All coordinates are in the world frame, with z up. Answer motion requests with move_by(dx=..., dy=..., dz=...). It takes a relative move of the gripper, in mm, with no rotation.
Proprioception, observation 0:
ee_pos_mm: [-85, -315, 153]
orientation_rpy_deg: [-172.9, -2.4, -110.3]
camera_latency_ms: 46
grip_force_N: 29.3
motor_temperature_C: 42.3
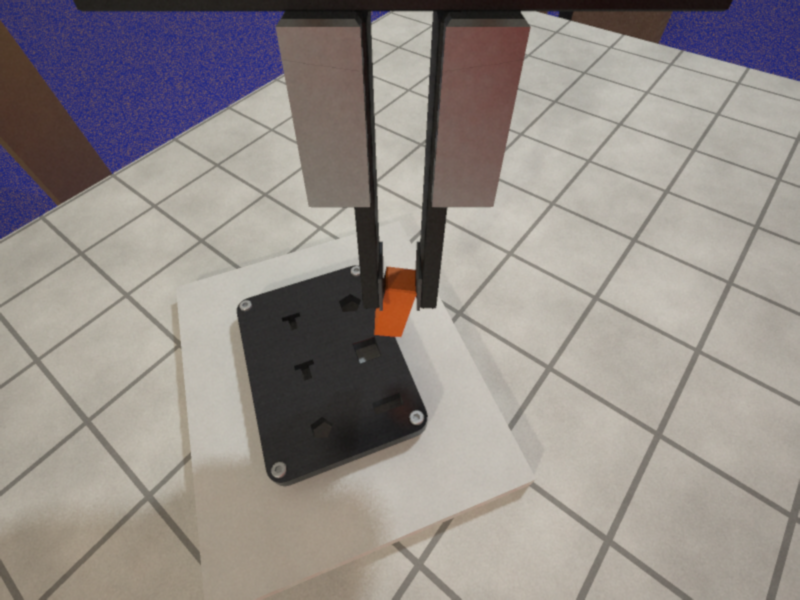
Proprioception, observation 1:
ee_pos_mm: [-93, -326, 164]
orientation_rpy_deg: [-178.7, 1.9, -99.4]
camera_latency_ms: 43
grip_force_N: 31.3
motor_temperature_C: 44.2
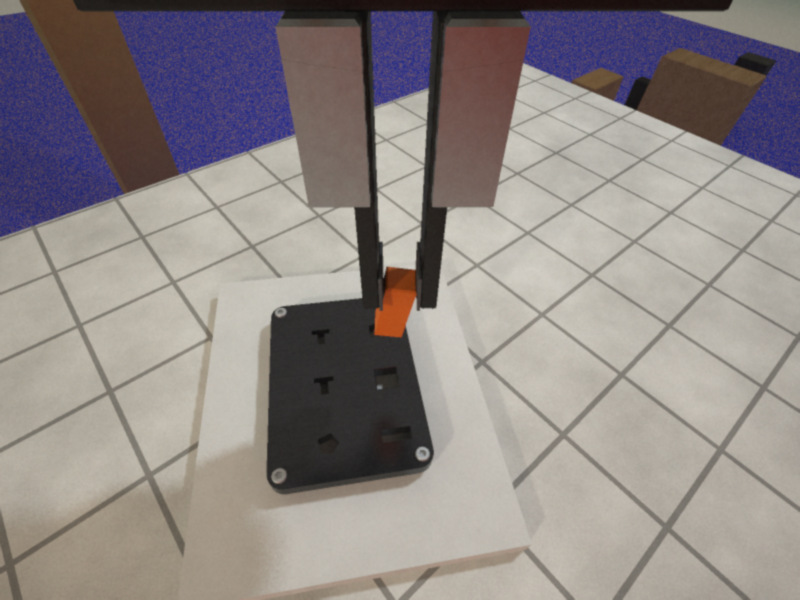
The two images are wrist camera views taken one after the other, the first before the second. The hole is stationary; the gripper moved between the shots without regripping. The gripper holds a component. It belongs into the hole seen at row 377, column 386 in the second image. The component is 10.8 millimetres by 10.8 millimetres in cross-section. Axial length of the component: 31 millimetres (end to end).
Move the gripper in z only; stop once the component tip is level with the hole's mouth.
move_by(dx=0, dy=0, dz=-48)
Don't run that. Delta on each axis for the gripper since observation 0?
[-8, -11, 11]
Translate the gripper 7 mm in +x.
move_by(dx=7, dy=0, dz=0)
